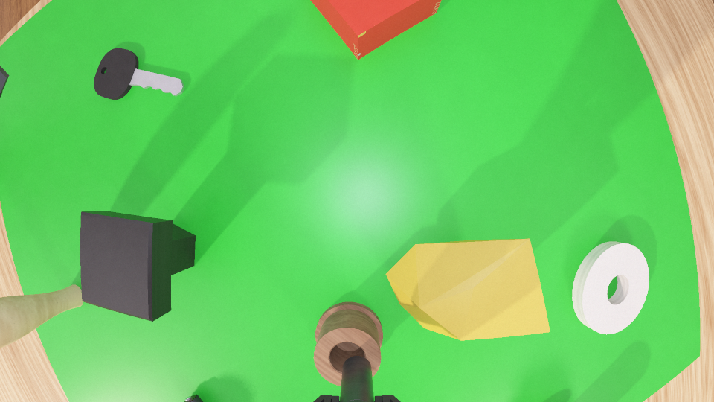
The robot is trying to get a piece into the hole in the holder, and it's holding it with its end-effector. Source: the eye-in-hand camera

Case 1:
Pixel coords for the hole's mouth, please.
(347, 358)
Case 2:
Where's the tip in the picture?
(357, 368)
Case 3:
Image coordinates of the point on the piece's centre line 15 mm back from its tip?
(357, 387)
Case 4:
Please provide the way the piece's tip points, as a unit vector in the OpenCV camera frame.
[0.00, 0.00, 1.00]
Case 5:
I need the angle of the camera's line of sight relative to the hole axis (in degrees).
25
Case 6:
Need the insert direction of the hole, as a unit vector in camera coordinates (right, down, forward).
[0.01, -0.01, 1.00]
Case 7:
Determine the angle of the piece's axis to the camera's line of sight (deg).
26
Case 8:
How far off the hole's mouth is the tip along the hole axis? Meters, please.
0.0012 m
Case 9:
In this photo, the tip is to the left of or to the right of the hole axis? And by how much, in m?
0.0037 m right
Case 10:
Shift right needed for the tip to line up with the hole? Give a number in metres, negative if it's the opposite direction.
-0.0037
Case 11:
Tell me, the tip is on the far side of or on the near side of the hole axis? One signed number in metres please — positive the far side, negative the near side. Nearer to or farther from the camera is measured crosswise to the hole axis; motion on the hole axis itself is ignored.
0.0033
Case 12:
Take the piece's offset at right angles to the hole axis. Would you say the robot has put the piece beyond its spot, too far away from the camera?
Yes
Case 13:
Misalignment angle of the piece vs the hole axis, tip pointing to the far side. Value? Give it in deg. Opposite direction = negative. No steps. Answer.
1
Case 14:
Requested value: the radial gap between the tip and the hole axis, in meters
0.0049
